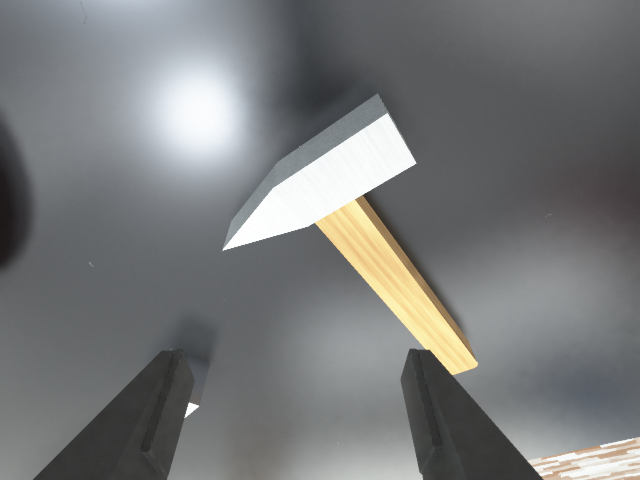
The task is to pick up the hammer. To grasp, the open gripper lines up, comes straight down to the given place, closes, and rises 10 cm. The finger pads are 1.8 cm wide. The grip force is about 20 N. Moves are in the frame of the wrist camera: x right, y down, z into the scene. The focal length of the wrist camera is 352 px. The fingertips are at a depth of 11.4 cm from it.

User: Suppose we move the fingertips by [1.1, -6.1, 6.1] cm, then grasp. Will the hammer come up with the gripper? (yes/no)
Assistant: no

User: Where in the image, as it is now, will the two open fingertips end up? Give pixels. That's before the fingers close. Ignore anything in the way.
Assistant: [257, 198] and [396, 199]

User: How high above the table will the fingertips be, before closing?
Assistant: 1.2 cm

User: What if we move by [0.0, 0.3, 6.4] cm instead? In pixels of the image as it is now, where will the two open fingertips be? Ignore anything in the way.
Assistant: [237, 324] and [373, 324]

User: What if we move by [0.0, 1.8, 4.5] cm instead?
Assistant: [227, 369] and [380, 368]

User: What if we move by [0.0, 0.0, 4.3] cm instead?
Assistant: [225, 330] and [381, 330]
